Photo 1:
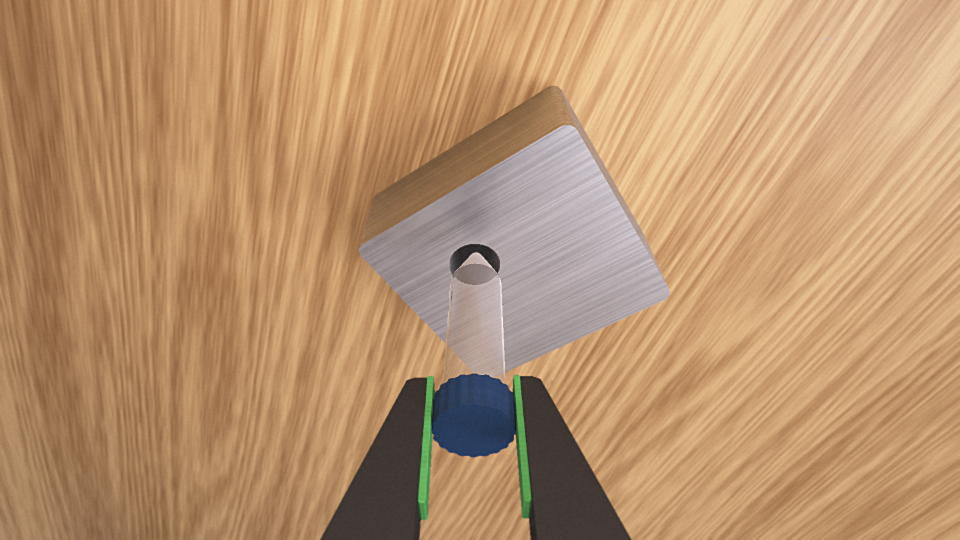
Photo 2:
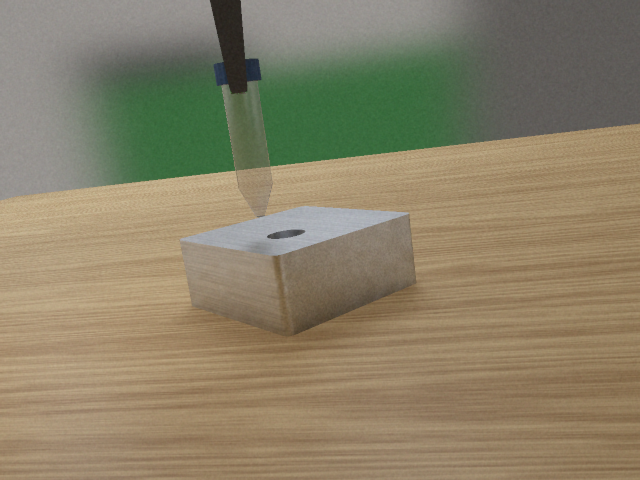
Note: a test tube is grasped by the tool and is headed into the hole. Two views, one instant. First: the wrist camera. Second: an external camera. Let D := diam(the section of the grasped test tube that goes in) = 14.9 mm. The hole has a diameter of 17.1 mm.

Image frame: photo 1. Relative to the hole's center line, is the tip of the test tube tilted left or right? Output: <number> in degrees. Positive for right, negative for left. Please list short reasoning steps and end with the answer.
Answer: Tip at (476, 257)
50 mm back along its center line: (474, 378)
If it were straight, that would be at (478, 378)
The difference has a component of 3.8 px left
At about 4.16 px/mm, that's 3.8 / 4.16 = 0.9 mm
Its rear end leans asin(0.9 / 50) = 1° that way, so its tip points right
Answer: +1
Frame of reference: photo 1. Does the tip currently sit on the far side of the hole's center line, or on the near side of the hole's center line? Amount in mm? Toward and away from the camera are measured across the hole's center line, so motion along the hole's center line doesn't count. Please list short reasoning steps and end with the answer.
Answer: Photo 1: tip at (476, 257), hole at (474, 264)
Photo 2: tip at (260, 216), hole at (286, 234)
Let g be the gap along the axis, d the offset away from photo 1's camera, and s the offset to the right in photo 1
s ≈ 0.5 mm
In photo 1 it looks -2.3 mm out along the axis: 0.59 g + 0.8 d = -2.3
In photo 2 it looks 9.2 mm out along the axis: 0.98 g + 0.01 d + 0.2 s = 9.2
Solving: g = 9.4 mm, d = -9.8 mm
Answer: near side, 9.8 mm
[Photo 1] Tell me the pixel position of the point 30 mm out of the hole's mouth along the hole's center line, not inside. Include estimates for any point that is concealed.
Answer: (475, 325)
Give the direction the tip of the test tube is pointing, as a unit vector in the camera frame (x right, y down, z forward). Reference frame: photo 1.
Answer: [0.00, -0.60, 0.80]
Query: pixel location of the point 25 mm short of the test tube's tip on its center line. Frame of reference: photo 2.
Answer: (251, 159)
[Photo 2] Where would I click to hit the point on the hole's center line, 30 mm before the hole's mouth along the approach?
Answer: (275, 166)
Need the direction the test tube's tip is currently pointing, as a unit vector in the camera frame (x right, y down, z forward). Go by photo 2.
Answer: [0.13, 0.96, 0.24]
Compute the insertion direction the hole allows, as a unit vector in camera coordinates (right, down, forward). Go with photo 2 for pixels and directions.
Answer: [0.13, 0.97, 0.22]
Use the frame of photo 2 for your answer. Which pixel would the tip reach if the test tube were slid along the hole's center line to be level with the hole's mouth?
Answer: (263, 237)
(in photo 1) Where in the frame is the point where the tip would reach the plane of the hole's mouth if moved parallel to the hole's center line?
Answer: (475, 240)
